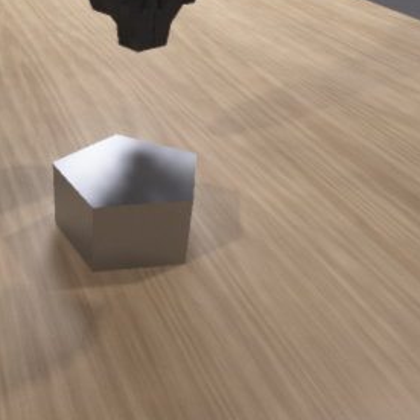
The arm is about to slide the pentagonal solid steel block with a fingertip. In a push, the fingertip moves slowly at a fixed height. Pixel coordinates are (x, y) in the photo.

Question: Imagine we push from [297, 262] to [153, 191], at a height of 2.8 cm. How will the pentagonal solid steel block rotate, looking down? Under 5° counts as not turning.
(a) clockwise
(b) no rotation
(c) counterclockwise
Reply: b
